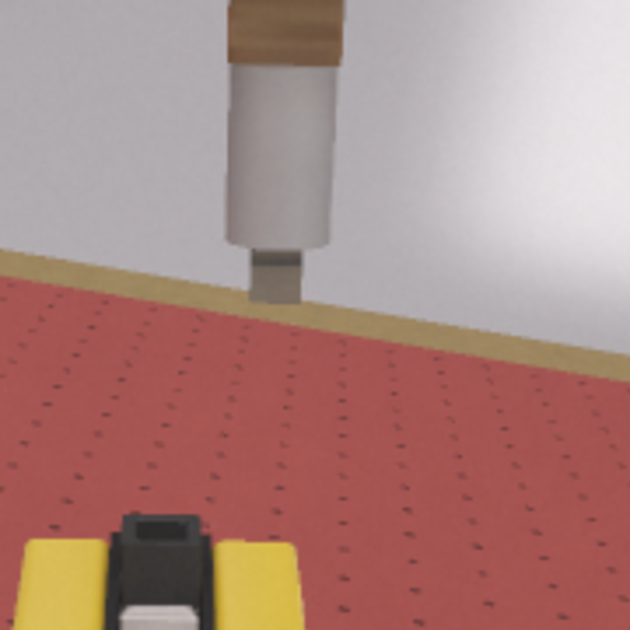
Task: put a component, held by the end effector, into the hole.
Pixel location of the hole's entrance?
(161, 529)

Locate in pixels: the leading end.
(275, 297)

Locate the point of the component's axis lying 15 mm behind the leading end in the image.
(281, 146)

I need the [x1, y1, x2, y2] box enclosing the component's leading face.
[248, 290, 300, 305]

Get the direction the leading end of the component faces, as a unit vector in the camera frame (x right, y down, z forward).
[-0.02, 0.95, 0.32]

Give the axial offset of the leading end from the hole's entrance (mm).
26.4

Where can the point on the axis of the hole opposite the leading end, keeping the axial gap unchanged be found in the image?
(165, 288)

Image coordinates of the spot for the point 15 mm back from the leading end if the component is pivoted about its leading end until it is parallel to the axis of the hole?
(281, 146)

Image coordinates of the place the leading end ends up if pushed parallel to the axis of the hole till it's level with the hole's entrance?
(265, 542)

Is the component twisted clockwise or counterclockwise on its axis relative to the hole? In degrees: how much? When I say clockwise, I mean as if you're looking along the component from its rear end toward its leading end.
Can't tell exactly from this view: somewhere between 30.0° clockwise and 3.0° counterclockwise. I'd look again from closer, or from another side.

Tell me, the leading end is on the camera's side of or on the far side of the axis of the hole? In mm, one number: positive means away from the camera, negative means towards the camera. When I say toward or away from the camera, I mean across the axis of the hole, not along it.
-2.8

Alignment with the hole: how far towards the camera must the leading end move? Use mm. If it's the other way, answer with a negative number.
-2.8

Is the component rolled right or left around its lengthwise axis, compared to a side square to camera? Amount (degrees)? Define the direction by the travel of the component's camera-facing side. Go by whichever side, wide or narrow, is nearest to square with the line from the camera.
Unclear from this view: somewhere between 17.0° left and 16.0° right. A closer look or another angle would help.
